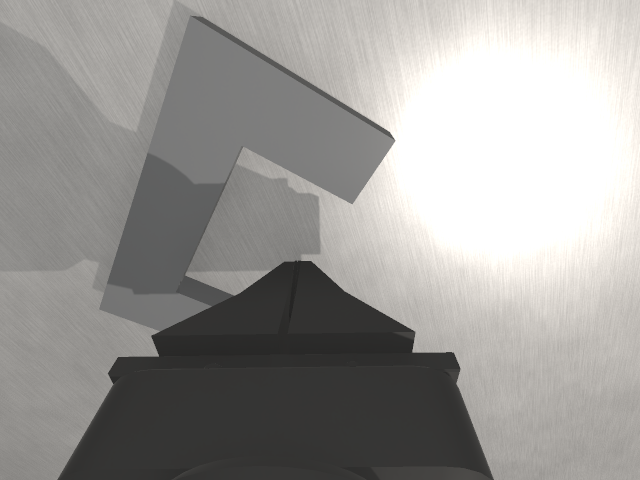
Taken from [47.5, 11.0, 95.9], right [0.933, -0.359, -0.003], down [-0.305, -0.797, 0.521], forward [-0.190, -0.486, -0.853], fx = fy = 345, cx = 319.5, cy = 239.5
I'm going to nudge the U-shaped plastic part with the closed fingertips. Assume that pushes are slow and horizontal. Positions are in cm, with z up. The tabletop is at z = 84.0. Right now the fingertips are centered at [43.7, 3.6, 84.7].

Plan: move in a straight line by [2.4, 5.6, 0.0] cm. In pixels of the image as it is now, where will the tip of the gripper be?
[298, 111]

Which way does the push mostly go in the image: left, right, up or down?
up

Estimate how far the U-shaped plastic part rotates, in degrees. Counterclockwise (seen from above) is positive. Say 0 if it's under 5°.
18
